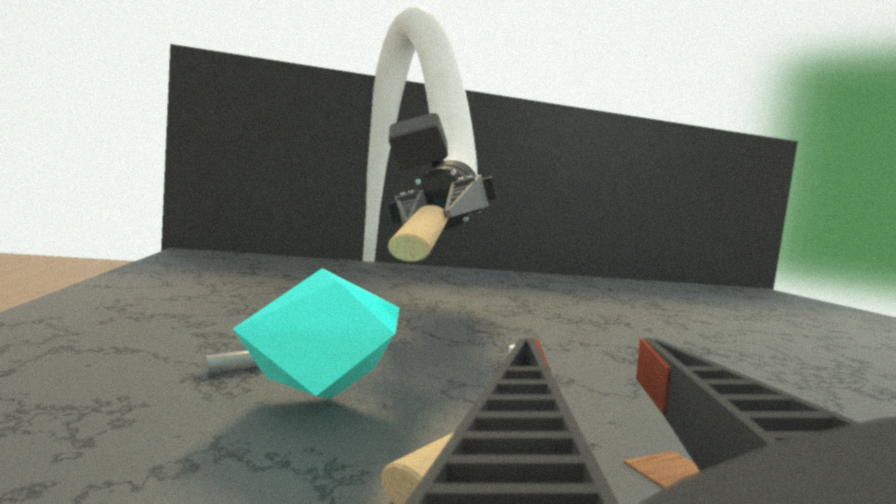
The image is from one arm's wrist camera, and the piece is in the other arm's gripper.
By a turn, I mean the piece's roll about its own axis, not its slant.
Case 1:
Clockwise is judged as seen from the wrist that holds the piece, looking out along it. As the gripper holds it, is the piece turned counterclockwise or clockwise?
counterclockwise
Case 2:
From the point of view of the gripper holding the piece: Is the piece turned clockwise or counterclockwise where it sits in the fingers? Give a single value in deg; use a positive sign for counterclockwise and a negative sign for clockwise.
20
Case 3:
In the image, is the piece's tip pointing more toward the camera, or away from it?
toward
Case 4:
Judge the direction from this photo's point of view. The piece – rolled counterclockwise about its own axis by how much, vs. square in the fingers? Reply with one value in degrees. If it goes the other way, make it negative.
-20
